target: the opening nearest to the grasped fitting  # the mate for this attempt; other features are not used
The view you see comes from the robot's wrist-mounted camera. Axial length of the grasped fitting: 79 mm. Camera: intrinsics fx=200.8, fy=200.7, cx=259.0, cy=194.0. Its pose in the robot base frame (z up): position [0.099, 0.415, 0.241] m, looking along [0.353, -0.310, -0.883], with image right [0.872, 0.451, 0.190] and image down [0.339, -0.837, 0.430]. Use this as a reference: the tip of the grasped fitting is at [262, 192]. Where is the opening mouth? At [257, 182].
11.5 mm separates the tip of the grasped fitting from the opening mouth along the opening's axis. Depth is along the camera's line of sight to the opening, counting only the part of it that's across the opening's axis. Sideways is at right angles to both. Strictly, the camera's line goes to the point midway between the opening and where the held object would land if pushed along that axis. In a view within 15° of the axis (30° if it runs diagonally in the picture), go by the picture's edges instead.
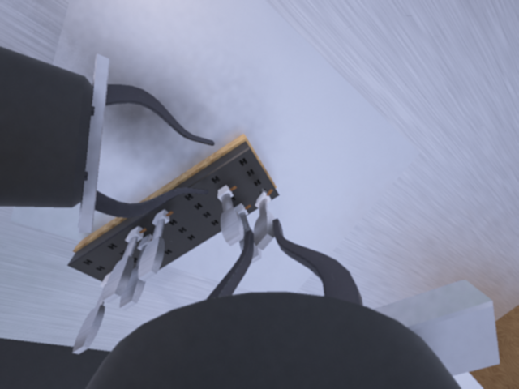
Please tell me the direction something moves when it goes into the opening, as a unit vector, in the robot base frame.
[-0.10, 0.06, -0.99]
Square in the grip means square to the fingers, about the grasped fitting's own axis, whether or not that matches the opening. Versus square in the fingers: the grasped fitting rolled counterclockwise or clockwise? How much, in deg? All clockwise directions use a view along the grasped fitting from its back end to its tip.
Hard to tell from this view: somewhere between 17.0° counterclockwise and 64.0° counterclockwise. A closer look or another angle would help.
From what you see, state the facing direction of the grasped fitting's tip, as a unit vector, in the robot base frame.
[0.21, 0.00, -0.98]
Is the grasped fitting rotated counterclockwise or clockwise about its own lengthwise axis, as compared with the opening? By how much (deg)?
Hard to tell from this view: somewhere between 4.0° clockwise and 44.0° counterclockwise. I'd look again from closer, or from another side.
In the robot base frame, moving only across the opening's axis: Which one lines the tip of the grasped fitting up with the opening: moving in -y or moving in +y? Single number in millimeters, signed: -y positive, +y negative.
-2.2
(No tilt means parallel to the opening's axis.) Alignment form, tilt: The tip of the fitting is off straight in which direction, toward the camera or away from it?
The tip is off straight by 16.7° away from the camera.
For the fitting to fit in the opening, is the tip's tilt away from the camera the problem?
Yes
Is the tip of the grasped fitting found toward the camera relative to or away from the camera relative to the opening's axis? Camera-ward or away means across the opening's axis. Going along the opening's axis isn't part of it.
away
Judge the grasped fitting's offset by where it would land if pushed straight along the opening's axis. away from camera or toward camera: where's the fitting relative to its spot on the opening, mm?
away from camera, 4.2 mm
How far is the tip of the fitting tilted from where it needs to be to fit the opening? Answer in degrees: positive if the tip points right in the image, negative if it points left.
+8.2°
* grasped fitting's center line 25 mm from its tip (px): [263, 202]
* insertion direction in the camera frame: [-0.25, -0.52, 0.82]
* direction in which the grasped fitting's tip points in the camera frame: [0.00, -0.35, 0.94]
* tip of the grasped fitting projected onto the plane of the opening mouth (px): [259, 186]
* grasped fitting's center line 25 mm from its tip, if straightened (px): [270, 207]
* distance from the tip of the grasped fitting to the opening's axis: 4.2 mm
